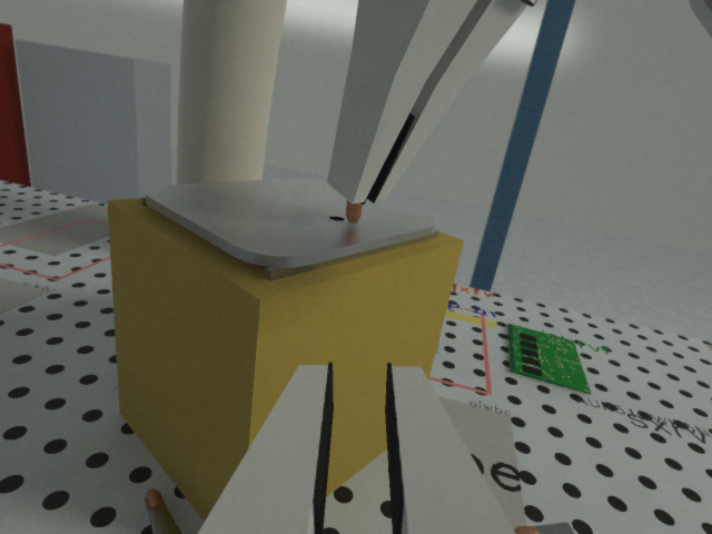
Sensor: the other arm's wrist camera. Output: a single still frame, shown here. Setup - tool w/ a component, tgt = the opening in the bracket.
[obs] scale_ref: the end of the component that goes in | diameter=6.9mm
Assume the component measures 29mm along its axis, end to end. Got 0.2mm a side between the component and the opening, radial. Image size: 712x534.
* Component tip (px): (352, 222)
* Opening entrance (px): (337, 218)
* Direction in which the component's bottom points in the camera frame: [-0.10, 0.93, 0.35]
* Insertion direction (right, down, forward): [-0.15, 0.92, 0.37]
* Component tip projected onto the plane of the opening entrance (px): (352, 224)

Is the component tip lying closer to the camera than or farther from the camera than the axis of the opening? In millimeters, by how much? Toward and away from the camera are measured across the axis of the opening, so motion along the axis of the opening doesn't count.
Closer, 6.2 mm

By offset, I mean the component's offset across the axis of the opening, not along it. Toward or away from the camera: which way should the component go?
Away from the camera

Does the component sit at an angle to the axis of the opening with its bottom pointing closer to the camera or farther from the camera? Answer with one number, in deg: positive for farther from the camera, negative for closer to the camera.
-1.5

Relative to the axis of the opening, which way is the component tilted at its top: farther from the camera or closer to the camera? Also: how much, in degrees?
Farther, 1.5 degrees

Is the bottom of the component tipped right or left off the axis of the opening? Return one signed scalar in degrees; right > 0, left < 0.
3.1
